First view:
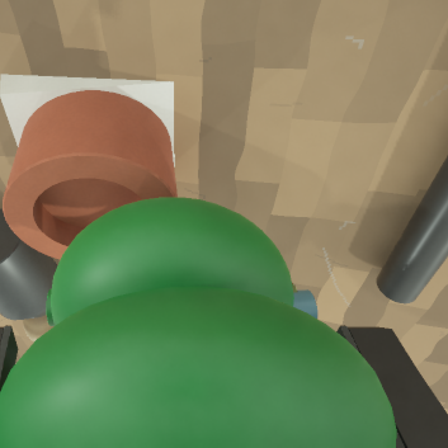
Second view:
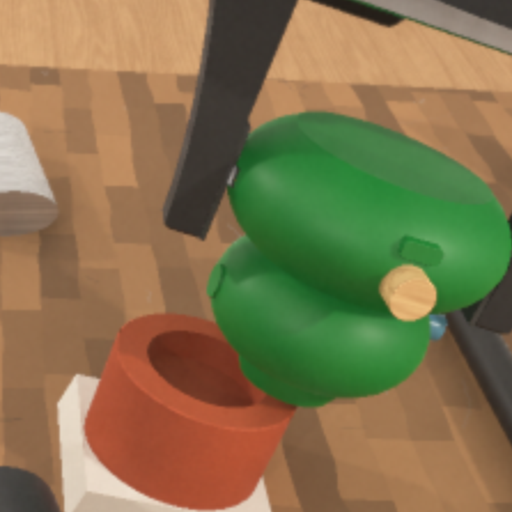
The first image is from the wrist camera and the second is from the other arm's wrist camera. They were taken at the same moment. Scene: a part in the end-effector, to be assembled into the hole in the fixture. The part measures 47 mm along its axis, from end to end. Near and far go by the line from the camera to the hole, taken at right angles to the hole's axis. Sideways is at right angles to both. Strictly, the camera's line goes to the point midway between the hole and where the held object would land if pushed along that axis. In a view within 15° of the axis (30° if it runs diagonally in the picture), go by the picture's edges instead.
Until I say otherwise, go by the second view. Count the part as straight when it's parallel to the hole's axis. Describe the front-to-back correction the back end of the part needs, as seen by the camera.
Leaning toward the camera
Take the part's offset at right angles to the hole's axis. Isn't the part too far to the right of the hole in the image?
Yes
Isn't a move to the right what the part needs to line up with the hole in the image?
No
